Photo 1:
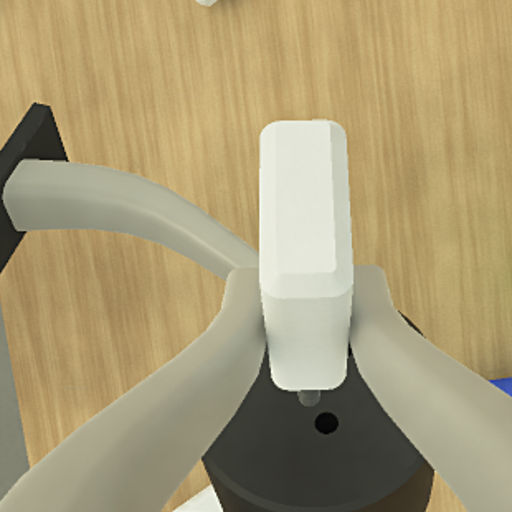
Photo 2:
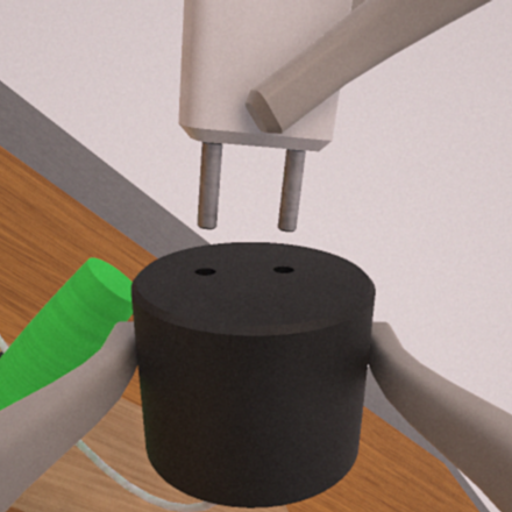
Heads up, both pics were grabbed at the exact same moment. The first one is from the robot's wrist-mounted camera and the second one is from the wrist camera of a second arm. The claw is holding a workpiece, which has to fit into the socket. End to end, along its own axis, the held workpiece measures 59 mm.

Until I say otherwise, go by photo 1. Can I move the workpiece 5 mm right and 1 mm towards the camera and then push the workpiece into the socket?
No. Tilt the workpiece's tail end 2.5° left and 6.6° away from the camera, pivoting on its tip. Roll it 12.7° clockwise, as seen from its tail end. Then make that move, and push it straight in.

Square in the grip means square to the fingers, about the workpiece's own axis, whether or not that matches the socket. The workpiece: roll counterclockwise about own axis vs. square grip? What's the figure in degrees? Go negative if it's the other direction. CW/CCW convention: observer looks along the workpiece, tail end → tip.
0.0

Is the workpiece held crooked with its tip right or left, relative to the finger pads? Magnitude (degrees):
0.0°
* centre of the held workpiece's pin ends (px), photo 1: [308, 355]
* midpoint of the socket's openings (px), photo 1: [334, 384]
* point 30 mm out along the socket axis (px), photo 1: [328, 310]
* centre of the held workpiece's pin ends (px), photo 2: [247, 229]
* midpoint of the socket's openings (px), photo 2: [244, 270]
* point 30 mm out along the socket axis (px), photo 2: [244, 140]
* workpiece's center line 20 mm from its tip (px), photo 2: [256, 135]
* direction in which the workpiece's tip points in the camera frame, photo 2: [-0.11, 0.92, 0.38]
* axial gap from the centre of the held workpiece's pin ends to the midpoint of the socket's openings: 12 mm
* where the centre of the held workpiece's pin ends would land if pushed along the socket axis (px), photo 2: [247, 278]
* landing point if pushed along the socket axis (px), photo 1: [311, 381]

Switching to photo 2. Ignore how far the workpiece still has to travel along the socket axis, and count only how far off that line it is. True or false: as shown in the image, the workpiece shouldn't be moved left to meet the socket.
False

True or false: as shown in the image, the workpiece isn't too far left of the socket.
True

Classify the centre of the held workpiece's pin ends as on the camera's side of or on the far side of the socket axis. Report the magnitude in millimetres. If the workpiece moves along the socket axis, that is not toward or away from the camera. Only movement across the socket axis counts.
5 mm to the camera's side

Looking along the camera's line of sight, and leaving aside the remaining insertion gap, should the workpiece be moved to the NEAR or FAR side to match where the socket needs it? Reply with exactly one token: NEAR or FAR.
FAR
